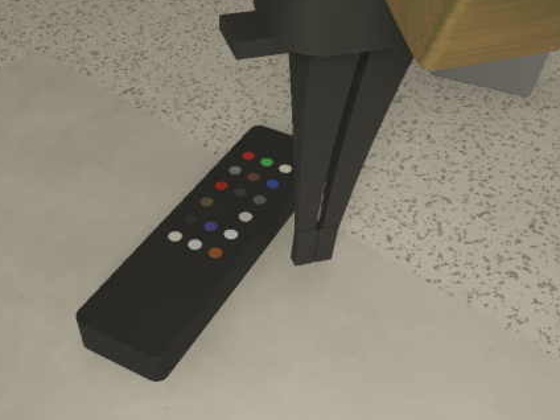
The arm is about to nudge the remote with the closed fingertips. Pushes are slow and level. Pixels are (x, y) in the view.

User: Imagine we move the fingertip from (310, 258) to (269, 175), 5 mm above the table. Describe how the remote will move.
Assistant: It slides, and turns counterclockwise by about 20° (seen from above).
